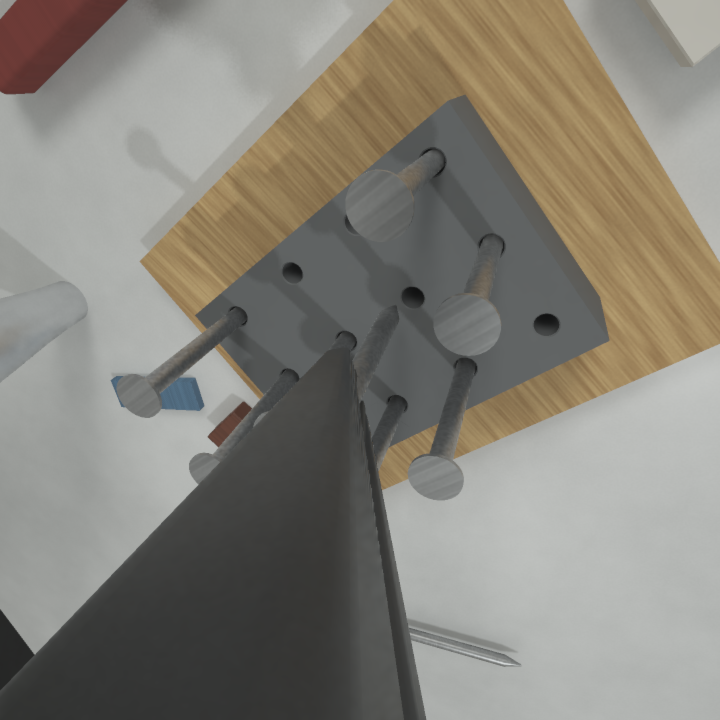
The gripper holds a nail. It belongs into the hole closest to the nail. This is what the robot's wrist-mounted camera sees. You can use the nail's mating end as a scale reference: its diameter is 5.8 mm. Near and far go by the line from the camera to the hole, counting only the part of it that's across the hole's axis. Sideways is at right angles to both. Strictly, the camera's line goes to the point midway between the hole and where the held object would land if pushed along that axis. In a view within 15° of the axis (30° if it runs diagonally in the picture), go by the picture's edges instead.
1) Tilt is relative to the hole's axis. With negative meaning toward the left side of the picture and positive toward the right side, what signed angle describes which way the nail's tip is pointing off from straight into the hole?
-2.1°
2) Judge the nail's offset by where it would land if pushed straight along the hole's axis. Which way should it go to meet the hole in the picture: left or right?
Right
